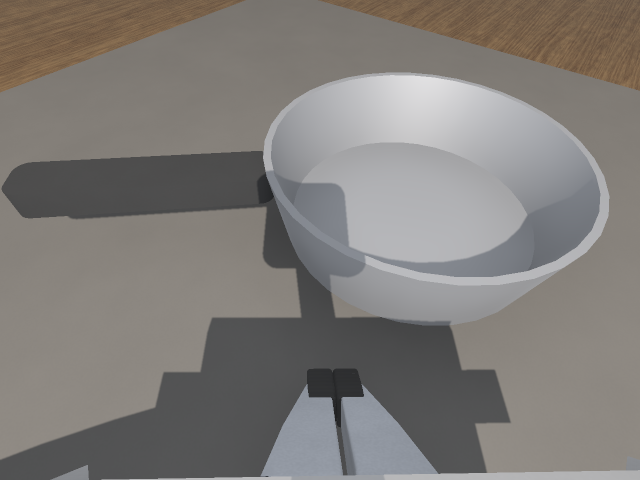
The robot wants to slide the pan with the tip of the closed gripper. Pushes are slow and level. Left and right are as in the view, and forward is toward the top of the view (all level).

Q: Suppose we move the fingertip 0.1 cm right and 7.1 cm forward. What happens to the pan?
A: It slides, and turns clockwise by about 15° (seen from above).

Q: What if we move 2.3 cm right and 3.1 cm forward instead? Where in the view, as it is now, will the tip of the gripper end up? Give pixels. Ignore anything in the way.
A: (383, 310)
